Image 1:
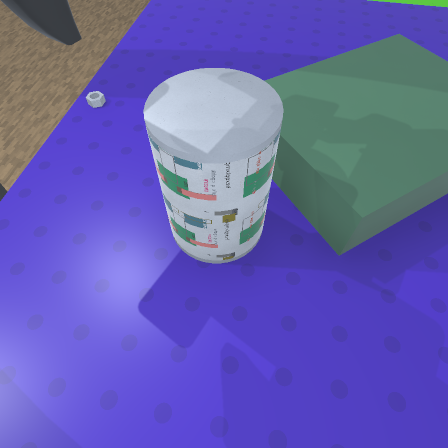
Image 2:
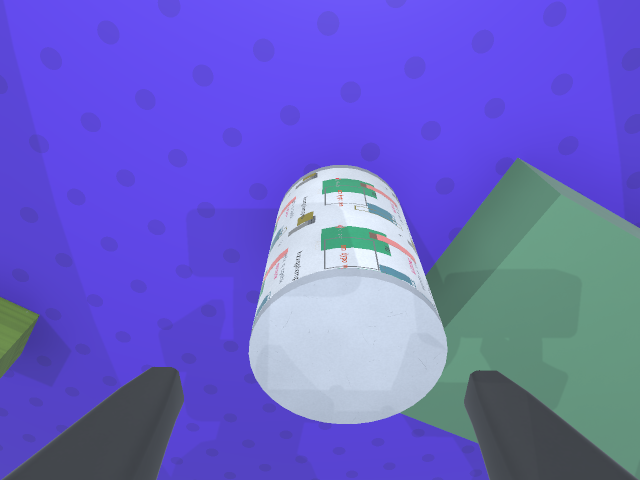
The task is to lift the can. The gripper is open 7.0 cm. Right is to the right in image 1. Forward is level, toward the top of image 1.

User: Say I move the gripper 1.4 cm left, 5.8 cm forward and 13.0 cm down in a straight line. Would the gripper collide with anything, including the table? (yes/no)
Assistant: no
